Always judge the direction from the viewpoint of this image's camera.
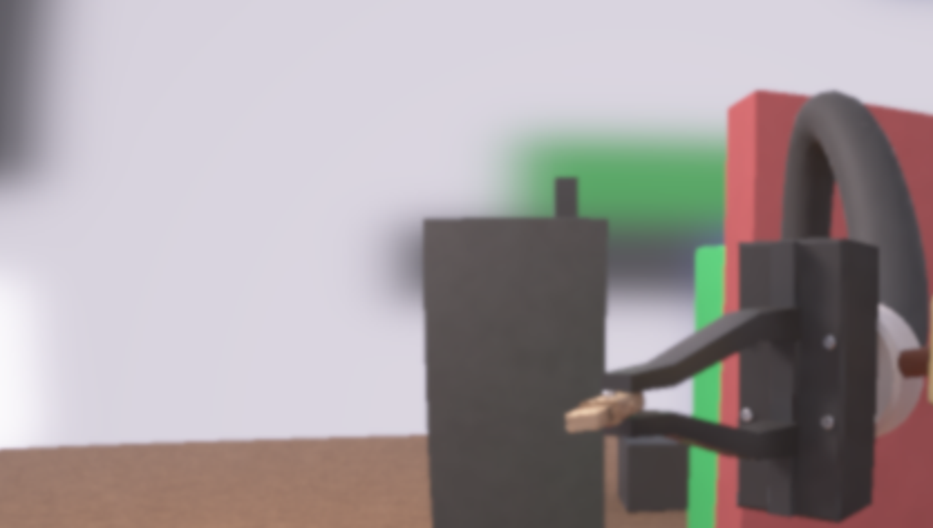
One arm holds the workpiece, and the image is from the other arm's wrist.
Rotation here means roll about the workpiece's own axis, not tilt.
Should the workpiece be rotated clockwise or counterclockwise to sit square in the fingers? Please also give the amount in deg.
clockwise, 7 degrees
